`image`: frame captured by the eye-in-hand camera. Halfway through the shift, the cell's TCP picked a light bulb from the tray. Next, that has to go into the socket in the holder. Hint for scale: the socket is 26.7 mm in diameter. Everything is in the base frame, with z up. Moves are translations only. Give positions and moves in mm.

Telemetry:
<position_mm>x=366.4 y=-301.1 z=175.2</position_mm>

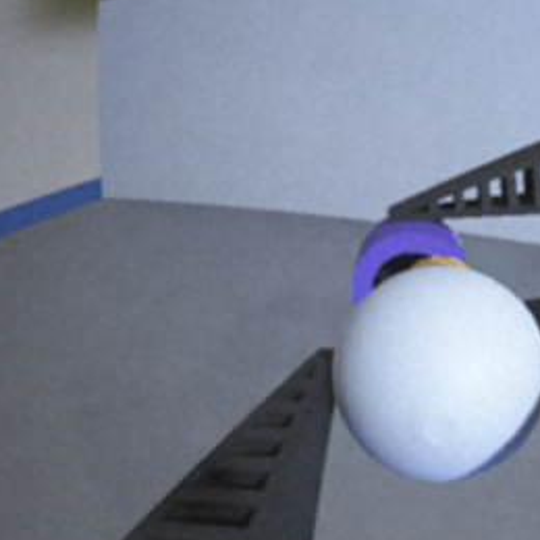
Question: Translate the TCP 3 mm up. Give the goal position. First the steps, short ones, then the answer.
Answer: Now at x=366.4 y=-301.1 z=175.2
Move by x=0.0 y=0.0 z=3.0
x: 366.4 + 0.0 = 366.4
y: -301.1 + 0.0 = -301.1
z: 175.2 + 3.0 = 178.2
Final answer: x=366.4 y=-301.1 z=178.2
